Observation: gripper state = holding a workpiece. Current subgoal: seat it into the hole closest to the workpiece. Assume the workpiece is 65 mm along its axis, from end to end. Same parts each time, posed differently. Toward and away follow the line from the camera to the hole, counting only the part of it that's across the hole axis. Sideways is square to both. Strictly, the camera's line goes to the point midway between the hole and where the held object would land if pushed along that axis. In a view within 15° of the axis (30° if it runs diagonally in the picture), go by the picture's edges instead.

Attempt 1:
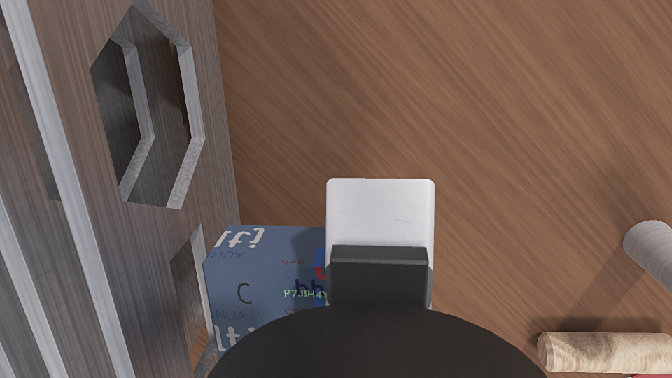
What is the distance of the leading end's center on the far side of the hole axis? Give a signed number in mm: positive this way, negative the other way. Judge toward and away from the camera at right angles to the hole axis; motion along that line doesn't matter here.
-0.3

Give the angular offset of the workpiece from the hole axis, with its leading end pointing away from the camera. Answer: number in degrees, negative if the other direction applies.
0

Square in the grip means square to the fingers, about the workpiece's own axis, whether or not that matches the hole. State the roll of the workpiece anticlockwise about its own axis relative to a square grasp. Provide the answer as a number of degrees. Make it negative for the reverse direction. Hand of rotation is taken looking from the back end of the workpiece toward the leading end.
0

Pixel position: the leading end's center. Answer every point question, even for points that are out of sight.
(225, 308)

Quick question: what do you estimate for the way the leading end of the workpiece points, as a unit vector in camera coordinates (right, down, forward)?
[-1.00, -0.01, 0.10]

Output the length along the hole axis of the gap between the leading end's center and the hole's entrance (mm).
9.0

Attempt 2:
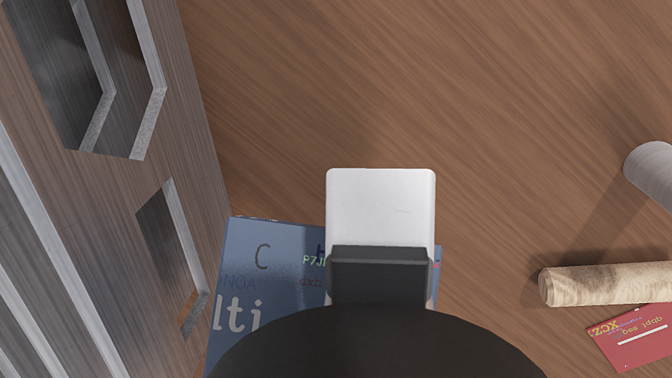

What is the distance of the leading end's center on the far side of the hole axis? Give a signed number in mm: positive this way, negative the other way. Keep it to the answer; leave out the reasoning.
-3.6

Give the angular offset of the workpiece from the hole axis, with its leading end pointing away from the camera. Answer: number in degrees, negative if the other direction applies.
-14

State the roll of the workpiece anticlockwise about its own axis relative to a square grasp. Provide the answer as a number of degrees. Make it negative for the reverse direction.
-26

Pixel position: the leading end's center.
(221, 295)

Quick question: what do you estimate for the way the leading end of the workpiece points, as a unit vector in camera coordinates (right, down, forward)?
[-0.99, -0.14, -0.07]

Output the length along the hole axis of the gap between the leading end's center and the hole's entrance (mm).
16.7

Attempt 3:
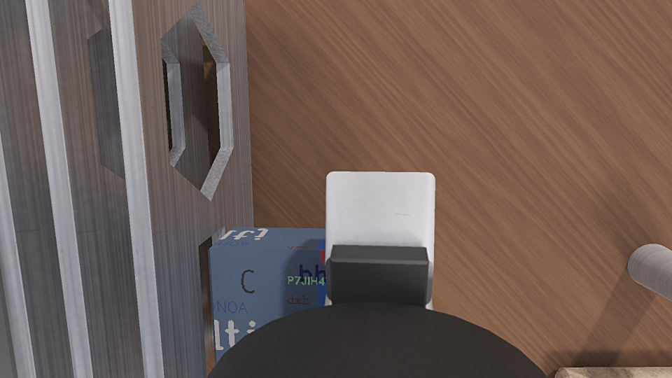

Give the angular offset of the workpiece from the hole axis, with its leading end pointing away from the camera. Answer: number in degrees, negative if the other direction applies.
0

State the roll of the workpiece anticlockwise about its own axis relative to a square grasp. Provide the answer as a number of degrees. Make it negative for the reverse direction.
-13

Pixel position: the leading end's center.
(224, 310)

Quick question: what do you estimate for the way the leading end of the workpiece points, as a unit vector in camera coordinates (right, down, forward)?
[-1.00, -0.01, 0.06]

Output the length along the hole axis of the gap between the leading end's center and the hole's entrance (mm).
2.3

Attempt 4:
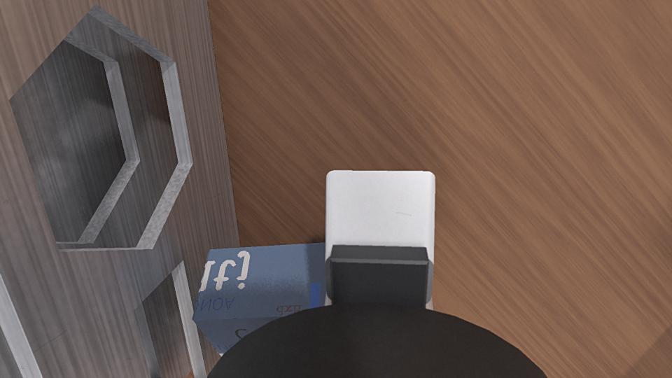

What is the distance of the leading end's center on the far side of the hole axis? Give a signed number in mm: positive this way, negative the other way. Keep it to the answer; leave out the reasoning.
11.9

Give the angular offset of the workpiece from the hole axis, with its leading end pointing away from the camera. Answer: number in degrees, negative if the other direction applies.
-4

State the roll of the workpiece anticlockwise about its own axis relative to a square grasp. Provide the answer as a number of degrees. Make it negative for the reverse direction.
24

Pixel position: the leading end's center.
(225, 321)

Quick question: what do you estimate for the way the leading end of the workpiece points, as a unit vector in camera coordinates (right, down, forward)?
[-1.00, 0.07, 0.07]

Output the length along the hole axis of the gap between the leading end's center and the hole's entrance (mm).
7.6

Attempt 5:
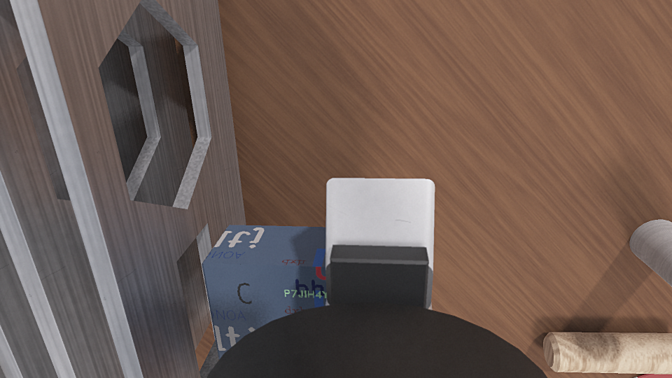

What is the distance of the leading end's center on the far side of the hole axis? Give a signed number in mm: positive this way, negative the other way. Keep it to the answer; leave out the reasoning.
0.0

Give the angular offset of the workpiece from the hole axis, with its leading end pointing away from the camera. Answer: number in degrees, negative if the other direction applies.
0

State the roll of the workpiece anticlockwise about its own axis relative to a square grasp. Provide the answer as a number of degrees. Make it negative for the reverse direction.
0

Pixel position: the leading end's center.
(225, 308)

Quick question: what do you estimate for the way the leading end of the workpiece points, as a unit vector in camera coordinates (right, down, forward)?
[-1.00, -0.01, 0.10]

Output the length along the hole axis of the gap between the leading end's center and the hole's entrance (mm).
6.7

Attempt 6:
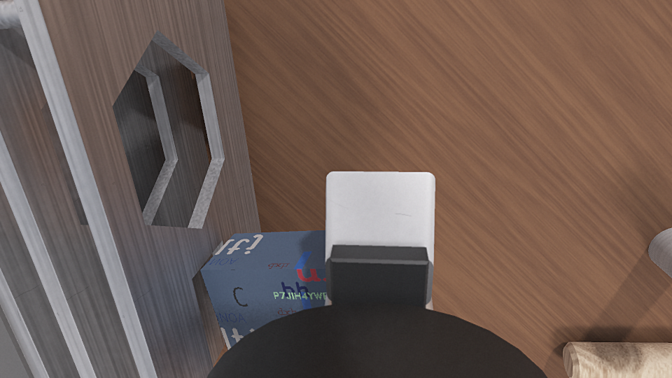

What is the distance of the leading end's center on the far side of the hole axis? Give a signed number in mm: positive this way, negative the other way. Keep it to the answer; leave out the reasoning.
2.3

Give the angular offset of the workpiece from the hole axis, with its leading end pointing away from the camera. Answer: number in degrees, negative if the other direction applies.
9

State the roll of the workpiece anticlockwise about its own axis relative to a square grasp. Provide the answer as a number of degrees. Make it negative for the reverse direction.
1

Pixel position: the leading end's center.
(236, 311)

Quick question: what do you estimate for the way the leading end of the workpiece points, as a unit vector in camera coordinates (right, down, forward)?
[-0.95, 0.06, 0.29]

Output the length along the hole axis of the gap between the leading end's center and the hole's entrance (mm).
3.8

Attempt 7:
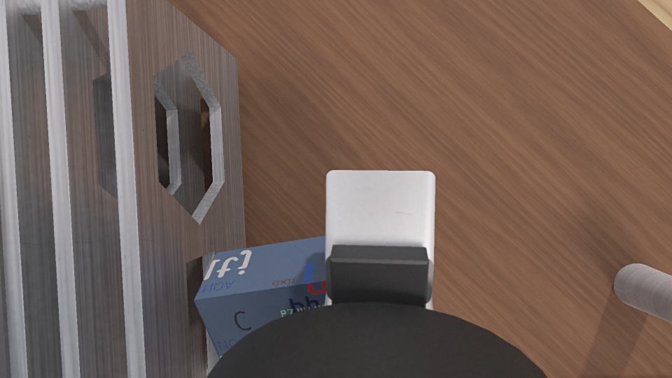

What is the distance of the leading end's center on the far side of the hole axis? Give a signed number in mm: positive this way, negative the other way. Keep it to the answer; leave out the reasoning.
-3.9

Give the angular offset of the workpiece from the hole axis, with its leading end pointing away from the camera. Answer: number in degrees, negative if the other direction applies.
2

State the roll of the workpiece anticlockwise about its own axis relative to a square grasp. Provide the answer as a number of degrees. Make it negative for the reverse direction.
3

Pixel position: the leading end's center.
(228, 334)

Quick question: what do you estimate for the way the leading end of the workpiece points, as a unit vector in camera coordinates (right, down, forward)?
[-0.98, 0.16, 0.10]

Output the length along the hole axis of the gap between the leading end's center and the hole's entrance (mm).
9.8

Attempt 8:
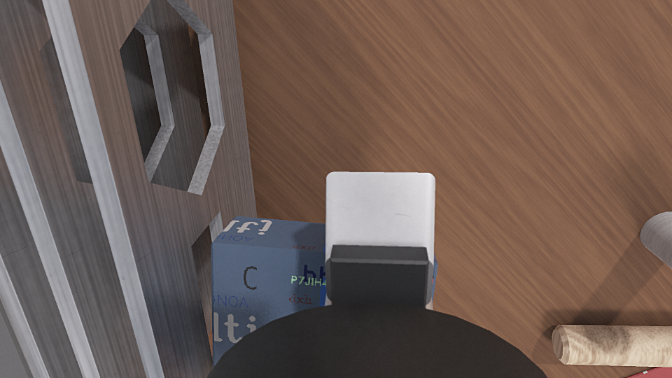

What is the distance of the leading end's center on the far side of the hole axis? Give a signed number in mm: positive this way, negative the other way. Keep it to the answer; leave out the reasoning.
-4.4

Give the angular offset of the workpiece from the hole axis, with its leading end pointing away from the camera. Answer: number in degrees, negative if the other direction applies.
-5

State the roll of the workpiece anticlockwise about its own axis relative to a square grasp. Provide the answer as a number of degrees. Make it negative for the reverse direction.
-8

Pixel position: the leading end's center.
(223, 300)

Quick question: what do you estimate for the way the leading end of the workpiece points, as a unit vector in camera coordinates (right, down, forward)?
[-1.00, -0.08, 0.04]

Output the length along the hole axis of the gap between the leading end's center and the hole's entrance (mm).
3.6
